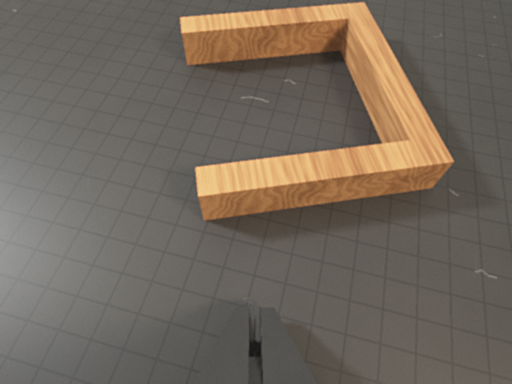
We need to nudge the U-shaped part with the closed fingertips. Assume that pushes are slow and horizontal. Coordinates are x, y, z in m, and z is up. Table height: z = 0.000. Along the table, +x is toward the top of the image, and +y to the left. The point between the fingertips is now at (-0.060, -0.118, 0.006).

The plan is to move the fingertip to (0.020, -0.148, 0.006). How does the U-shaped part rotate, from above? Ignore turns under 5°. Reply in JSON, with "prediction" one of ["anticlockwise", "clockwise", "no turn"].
{"prediction": "no turn"}

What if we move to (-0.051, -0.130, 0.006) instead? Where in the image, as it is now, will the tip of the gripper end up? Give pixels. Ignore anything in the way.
(281, 290)
